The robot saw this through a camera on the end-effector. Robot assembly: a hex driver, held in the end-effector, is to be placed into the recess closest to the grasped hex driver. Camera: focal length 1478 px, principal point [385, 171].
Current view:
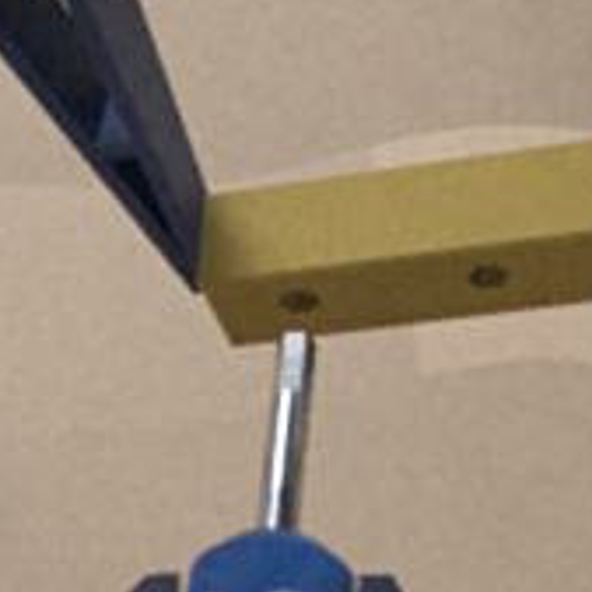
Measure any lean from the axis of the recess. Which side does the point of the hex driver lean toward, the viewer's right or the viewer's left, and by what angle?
The viewer's right, 3°
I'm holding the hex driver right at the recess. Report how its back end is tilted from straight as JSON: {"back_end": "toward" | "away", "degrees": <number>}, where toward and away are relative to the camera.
{"back_end": "toward", "degrees": 5}
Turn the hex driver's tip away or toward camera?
toward
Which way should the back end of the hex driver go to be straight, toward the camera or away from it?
Away from the camera, by 5°.
